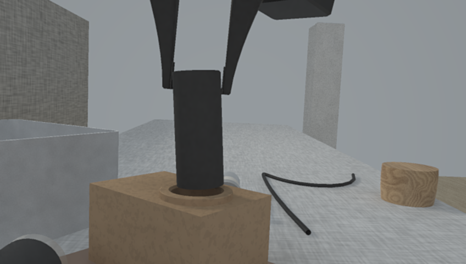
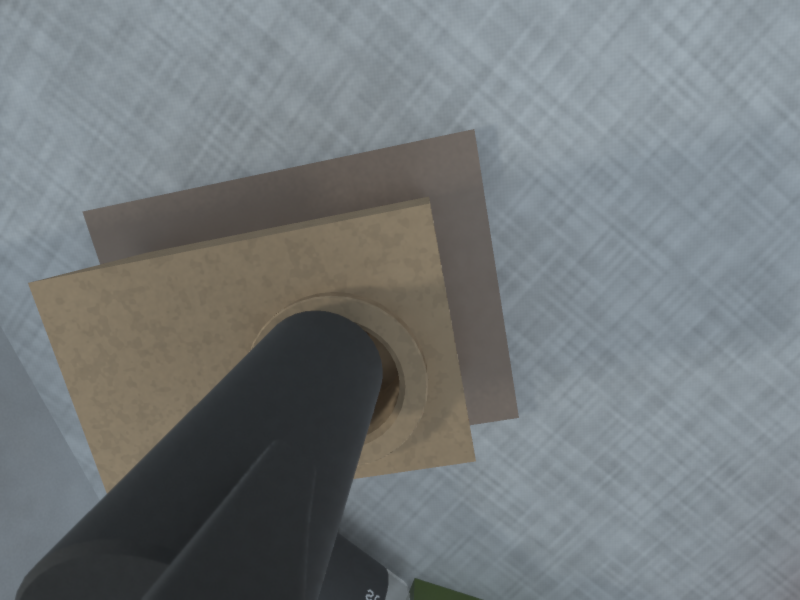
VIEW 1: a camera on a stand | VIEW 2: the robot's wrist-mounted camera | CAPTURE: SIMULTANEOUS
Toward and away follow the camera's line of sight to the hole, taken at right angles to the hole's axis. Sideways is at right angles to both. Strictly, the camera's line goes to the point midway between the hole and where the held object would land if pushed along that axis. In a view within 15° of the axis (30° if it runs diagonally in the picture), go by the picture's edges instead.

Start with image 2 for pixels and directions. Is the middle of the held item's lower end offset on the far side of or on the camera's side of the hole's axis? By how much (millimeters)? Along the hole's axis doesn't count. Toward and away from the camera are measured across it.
Camera's side, 3.1 mm

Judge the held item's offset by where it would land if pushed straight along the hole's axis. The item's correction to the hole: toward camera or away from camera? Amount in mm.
Away from camera, 3.1 mm.

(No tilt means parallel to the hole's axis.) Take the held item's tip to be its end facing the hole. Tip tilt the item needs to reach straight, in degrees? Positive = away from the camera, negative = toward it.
+4°

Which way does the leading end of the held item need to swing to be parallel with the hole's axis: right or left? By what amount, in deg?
Left, 1°
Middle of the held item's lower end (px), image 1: (200, 184)
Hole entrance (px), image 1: (196, 189)
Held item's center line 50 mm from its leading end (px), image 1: (197, 101)
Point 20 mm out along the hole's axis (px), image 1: (197, 156)
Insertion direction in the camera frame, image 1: [-0.05, 0.99, 0.10]
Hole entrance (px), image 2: (335, 386)
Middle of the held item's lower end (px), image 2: (320, 369)
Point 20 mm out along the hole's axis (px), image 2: (316, 427)
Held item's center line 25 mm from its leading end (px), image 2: (285, 428)
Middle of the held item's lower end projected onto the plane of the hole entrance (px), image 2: (322, 366)
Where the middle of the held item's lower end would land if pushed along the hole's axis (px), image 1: (200, 187)

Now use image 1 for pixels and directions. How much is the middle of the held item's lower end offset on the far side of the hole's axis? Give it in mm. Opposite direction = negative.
5.2

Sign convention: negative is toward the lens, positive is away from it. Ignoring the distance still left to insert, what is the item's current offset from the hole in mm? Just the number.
5.2

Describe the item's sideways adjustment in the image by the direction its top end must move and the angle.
Right, 4°

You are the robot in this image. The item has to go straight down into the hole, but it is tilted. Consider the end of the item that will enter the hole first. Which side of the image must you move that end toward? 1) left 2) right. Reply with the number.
1
